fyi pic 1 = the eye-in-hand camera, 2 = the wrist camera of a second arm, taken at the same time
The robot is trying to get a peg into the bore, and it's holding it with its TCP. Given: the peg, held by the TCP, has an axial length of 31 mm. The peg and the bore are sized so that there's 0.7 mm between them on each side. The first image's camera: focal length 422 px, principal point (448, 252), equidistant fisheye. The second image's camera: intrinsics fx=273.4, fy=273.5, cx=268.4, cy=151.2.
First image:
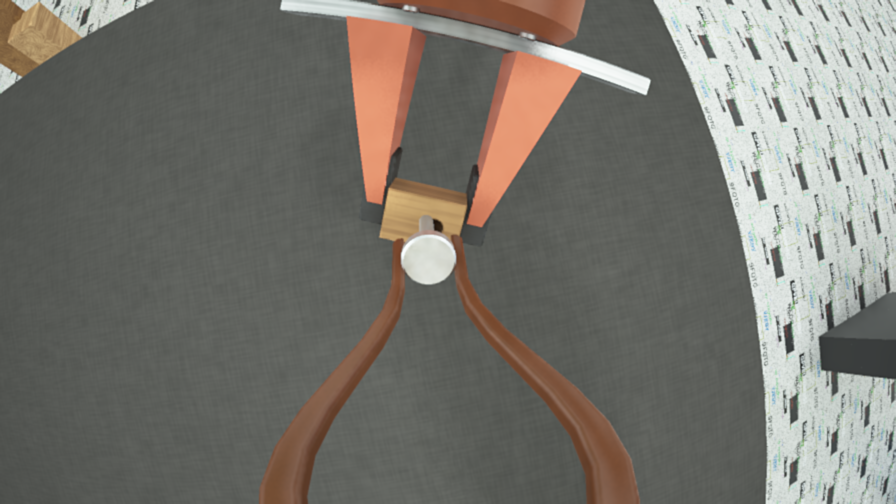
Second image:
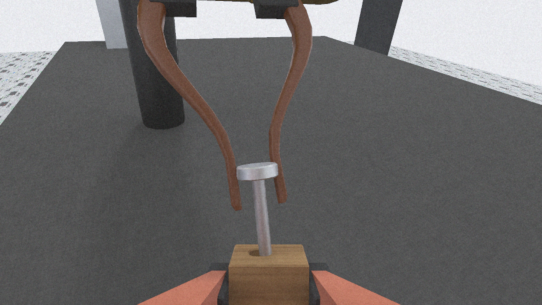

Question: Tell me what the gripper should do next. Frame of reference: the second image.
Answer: Swing the peg's rear end 5.6° right, pivoting on its tip. Shift the peg 3 mm left and 2 mm away from the camera. Then push it straight in.
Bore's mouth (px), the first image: (433, 228)
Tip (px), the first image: (426, 221)
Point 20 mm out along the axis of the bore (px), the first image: (429, 251)
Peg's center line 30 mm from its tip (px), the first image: (428, 260)
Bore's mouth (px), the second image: (257, 252)
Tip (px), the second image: (265, 253)
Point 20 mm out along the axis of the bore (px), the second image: (257, 195)
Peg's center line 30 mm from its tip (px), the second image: (256, 167)
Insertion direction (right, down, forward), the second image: [0.00, 1.00, 0.06]
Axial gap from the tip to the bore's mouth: 0 mm
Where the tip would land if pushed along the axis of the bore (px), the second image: (265, 254)
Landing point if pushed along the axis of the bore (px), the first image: (426, 220)
